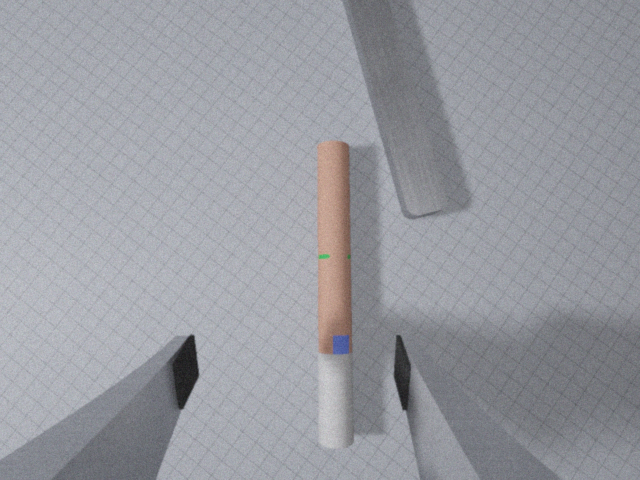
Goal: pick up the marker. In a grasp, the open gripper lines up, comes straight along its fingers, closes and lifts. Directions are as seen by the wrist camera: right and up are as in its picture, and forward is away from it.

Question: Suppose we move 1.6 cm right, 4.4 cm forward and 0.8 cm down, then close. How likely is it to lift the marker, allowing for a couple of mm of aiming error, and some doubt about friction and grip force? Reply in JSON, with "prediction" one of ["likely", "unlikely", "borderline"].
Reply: {"prediction": "likely"}

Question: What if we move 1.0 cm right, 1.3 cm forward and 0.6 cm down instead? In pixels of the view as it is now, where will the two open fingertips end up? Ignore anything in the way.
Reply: (232, 361) and (413, 362)

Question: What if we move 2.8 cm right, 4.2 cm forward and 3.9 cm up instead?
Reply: (285, 244) and (436, 245)

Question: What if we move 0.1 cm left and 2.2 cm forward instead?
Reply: (213, 338) and (382, 339)

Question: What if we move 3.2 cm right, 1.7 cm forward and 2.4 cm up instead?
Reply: (290, 281) and (466, 282)

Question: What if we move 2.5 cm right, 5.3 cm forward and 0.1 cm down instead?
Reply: (282, 324) and (424, 324)
